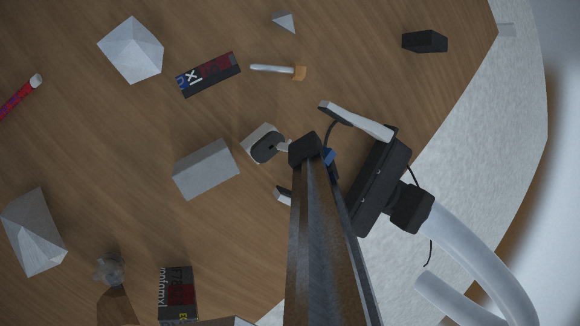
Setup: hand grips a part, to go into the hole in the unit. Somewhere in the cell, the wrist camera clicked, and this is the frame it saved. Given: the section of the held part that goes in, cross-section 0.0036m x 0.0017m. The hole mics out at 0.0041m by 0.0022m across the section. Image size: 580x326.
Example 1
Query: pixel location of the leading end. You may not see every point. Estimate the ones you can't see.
[277, 145]
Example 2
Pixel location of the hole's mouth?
[271, 147]
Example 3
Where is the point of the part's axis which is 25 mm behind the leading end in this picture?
[292, 148]
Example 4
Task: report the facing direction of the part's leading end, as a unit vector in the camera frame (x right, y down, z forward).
[-0.45, -0.15, 0.88]
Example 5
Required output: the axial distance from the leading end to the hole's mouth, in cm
0.65
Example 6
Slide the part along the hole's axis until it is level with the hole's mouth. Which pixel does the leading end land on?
[274, 143]
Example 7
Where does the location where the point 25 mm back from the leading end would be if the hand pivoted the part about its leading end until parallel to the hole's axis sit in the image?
[289, 152]
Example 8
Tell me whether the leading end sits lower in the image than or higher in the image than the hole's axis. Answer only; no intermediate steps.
higher
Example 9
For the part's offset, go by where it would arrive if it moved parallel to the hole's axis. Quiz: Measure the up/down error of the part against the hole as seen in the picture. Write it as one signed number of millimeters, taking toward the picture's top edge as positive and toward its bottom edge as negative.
+2.4 mm
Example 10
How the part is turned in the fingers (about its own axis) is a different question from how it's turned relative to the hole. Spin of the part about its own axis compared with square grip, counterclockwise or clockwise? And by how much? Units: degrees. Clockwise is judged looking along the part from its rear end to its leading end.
Unclear from this view: somewhere between 13 degrees clockwise and 41 degrees counterclockwise. A closer look or another angle would help.
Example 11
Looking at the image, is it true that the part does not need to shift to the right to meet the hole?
Yes
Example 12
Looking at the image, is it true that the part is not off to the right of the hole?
No
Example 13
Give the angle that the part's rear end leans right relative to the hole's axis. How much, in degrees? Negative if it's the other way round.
+5
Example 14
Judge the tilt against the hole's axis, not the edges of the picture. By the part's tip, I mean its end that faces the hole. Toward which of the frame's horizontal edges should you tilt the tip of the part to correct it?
Toward the top edge
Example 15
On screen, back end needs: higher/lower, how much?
Lower, 6°
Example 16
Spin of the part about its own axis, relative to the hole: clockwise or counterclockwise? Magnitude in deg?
Unclear from this view: somewhere between 16 degrees clockwise and 38 degrees counterclockwise. A closer look or another angle would help.
